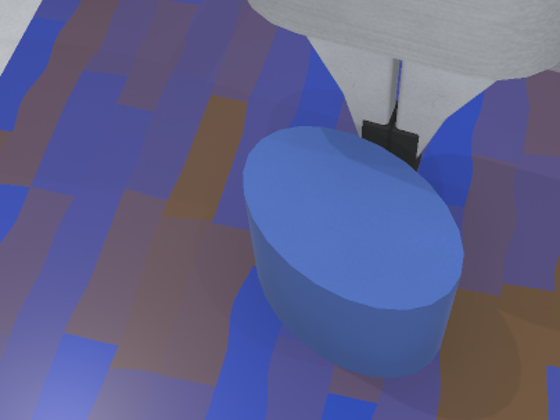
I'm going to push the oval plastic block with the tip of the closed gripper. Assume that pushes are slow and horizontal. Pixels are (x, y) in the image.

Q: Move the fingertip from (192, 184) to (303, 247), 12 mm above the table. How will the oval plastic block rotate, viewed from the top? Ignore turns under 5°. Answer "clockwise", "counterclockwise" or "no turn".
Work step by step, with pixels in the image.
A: In the image, it goes mostly right.
The center of mass is at (348, 254). Projected to the push's height, it's at (348, 271).
The push's line passes through the center of mass.
Pushing right, through the center of mass, slides it with almost no turn.
Answer: no turn
